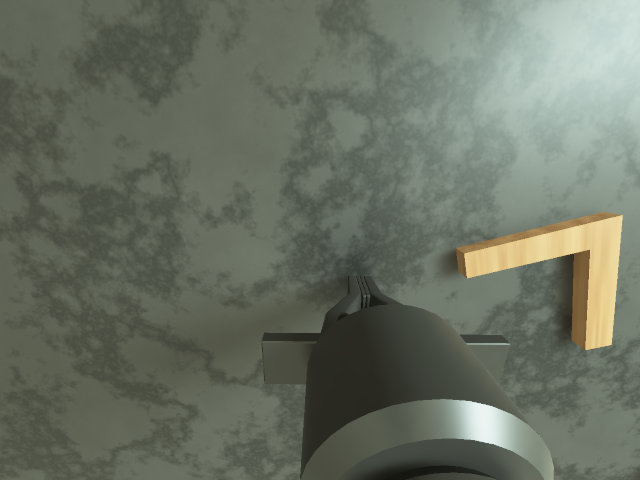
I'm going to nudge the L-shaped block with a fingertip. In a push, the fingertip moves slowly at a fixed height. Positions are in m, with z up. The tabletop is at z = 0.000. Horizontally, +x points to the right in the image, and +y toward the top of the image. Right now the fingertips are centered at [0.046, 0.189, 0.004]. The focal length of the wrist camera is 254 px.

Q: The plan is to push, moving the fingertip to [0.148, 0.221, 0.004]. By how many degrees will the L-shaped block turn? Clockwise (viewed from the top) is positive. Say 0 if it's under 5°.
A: 18
